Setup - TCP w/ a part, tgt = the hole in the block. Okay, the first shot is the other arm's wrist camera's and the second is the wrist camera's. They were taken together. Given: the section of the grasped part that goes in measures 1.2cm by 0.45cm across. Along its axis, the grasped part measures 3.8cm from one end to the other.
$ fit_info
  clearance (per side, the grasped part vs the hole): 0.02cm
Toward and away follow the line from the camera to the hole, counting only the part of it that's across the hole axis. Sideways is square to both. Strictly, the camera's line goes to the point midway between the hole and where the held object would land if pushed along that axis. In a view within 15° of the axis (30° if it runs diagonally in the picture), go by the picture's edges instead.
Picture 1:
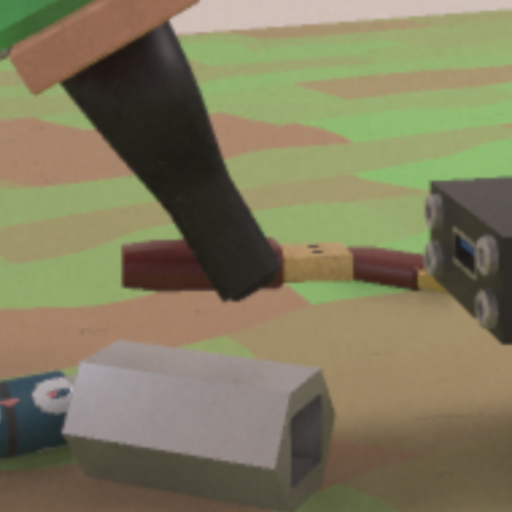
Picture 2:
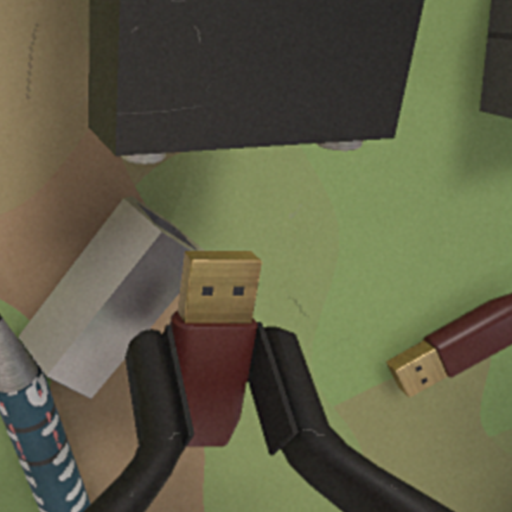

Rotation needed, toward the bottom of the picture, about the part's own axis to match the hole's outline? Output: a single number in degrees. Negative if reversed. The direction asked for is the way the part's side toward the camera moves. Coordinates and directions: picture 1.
5

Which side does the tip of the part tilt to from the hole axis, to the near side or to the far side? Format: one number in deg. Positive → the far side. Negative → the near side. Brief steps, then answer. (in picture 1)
If it were straight, the part would be seen about 77° from end-on
It's seen about 80° from end-on
Its back end leans 80 - 77 = 3° to the far side, so its tip points to the near side
Answer: -3

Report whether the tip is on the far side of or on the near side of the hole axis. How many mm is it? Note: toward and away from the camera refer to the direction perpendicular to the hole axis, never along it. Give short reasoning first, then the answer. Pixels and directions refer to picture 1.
Picture 1: tip at (347, 261), hole at (464, 252)
Picture 2: tip at (222, 255), hole at (235, 133)
Let g be the gap along the axis, d the offset away from picture 1's camera, and s the offset downward in picture 1
s ≈ 0.0 mm
In picture 1 it looks 20.2 mm out along the axis: 0.95 g + 0.3 d = 20.2
In picture 2 it looks 0.1 mm across the axis (right is positive): -0.99 d - 0.17 s = 0.1
Solving: g = 21.3 mm, d = -0.1 mm
Answer: Near side, 0.1 mm
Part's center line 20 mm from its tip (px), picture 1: (231, 263)
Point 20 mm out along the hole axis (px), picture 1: (354, 261)
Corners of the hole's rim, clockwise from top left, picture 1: (454, 230), (475, 248), (475, 276), (453, 256)
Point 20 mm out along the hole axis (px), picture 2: (223, 248)
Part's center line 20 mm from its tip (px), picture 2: (208, 355)
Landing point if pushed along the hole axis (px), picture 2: (236, 133)
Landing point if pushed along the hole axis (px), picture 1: (464, 252)
